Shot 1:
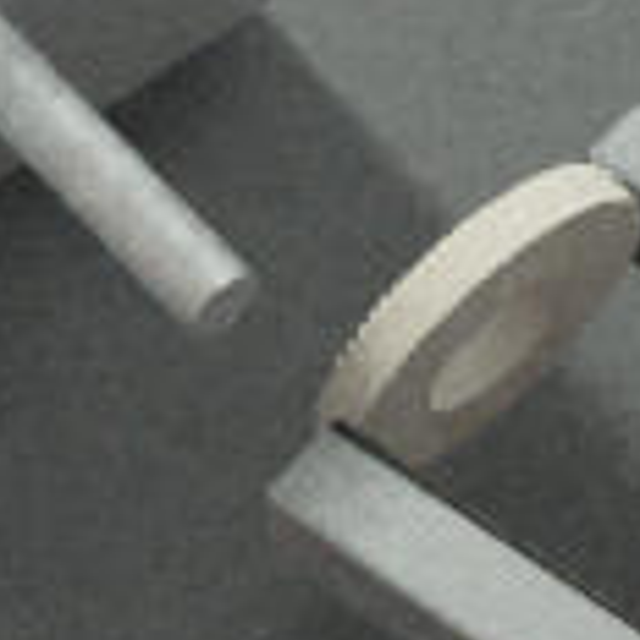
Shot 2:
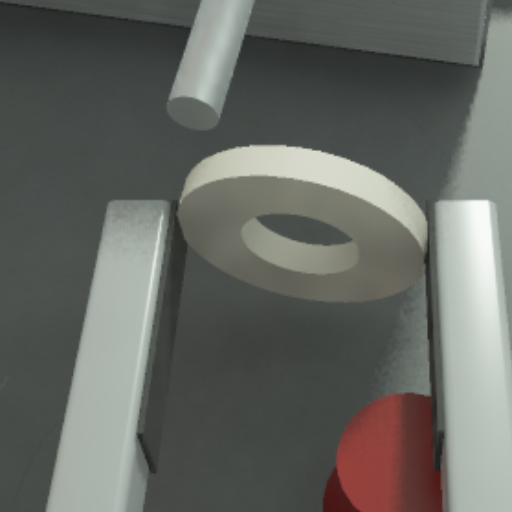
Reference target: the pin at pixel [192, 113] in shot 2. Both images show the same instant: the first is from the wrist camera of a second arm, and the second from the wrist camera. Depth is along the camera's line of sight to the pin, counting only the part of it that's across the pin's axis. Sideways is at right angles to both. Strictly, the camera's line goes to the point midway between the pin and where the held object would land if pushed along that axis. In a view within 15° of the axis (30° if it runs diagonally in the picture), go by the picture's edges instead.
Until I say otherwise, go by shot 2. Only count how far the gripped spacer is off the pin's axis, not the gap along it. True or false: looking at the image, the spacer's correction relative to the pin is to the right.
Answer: False
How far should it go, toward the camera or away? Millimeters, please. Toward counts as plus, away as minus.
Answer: +1 mm
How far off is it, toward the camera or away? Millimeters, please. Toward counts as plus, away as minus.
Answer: -1 mm
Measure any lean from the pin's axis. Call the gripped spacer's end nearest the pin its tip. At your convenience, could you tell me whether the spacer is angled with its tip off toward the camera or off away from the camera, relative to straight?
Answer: Toward
